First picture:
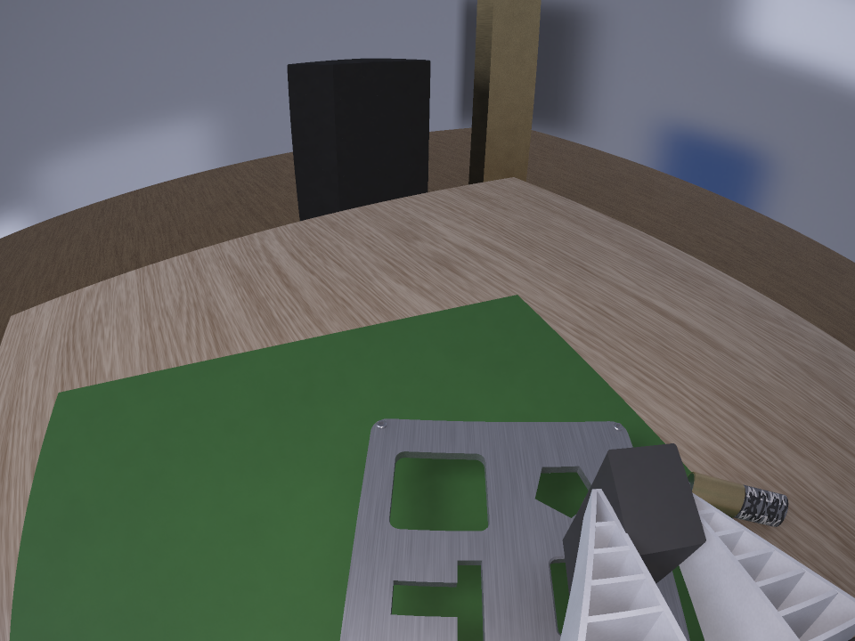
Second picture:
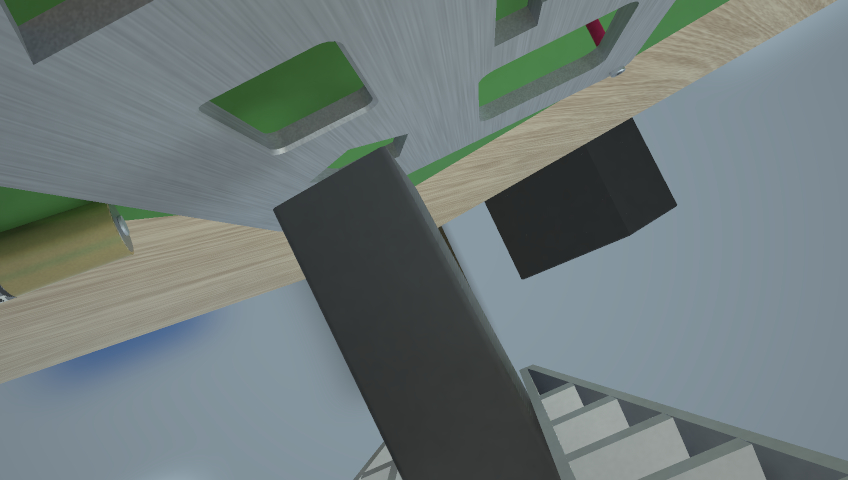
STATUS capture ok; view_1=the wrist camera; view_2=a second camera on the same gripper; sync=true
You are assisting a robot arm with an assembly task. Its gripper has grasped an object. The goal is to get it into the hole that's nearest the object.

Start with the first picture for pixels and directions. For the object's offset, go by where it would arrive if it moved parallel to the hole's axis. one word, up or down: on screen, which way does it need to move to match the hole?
down
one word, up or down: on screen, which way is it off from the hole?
up
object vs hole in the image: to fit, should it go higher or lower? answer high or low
low
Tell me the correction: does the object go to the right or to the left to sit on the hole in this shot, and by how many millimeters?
To the right, 2 millimeters
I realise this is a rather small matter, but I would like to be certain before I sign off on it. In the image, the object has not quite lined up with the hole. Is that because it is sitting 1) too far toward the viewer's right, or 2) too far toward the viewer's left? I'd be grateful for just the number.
2
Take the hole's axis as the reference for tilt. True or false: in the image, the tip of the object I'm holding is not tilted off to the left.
True
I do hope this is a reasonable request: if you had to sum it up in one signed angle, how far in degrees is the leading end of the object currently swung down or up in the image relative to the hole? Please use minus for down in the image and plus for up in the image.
+6°
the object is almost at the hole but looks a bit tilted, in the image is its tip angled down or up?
its tip is angled up.
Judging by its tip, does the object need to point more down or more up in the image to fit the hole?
down
